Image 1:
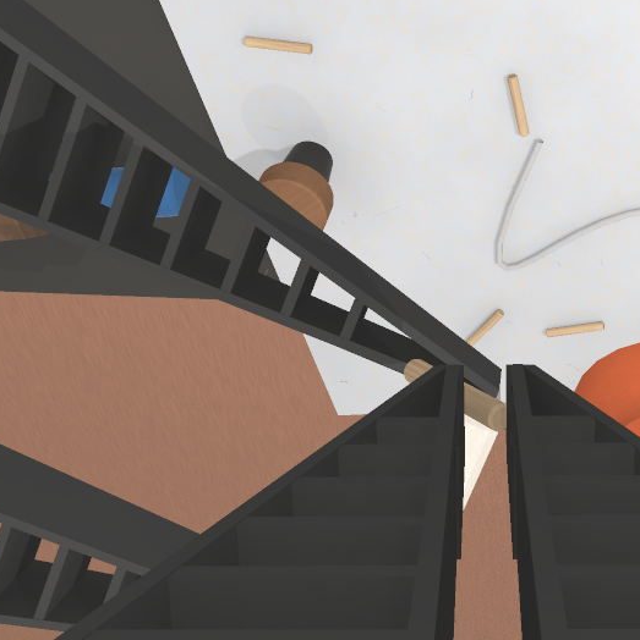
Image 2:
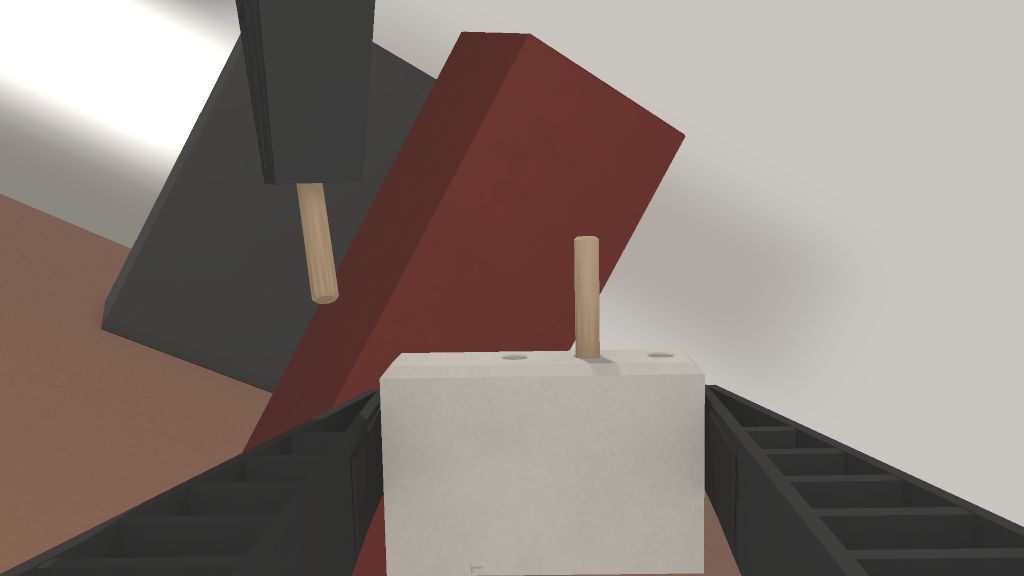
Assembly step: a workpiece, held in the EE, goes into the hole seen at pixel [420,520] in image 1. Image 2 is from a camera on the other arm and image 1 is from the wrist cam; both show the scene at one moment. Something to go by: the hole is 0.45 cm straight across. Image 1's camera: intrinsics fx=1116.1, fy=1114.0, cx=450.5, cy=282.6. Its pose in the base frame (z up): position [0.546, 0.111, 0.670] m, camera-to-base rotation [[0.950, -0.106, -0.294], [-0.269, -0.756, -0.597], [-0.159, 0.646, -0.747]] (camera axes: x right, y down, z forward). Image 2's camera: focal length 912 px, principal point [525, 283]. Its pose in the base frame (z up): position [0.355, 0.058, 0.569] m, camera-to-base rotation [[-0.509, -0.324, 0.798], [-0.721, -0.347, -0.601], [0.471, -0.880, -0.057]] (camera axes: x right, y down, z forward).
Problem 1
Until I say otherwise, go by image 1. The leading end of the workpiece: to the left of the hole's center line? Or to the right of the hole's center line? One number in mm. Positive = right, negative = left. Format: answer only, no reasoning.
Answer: -5.0

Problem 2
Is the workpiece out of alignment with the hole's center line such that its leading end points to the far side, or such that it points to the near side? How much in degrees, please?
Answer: far side, 6°

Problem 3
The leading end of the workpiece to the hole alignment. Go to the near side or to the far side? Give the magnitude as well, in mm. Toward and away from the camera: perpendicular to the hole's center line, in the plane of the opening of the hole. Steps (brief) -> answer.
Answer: Image 1: leading end at [414, 370], hole at [420, 520]
Image 2: leading end at [325, 299], hole at [514, 356]
Let g be the gap along the axis, d the offset away from image 1's camera, and s the offset to the right in image 1
s ≈ -5.0 mm
In image 1 it looks -23.6 mm out along the axis: 0.42 g + 0.91 d + 0.03 s = -23.6
In image 2 it looks 9.6 mm out along the axis: 0.98 g + 0.04 d + 0.19 s = 9.6
Solving: g = 12.0 mm, d = -31.3 mm
Answer: far side, 31.3 mm

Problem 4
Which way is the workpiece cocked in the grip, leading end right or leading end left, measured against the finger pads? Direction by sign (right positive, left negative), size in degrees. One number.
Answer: -30

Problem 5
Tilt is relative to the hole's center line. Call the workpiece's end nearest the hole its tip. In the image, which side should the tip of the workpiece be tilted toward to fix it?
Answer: Right

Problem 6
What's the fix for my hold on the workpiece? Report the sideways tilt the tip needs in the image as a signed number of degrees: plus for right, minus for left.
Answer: 30°
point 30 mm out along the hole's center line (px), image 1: [410, 602]
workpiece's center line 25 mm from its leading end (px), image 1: [493, 413]
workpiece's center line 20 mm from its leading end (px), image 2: [310, 189]
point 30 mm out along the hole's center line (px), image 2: [511, 181]
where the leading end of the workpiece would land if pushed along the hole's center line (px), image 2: [329, 374]
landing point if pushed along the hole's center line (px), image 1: [418, 350]

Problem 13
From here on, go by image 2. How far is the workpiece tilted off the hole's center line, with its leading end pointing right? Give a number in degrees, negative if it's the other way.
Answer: 8

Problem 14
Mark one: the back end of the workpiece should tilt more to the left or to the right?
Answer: right
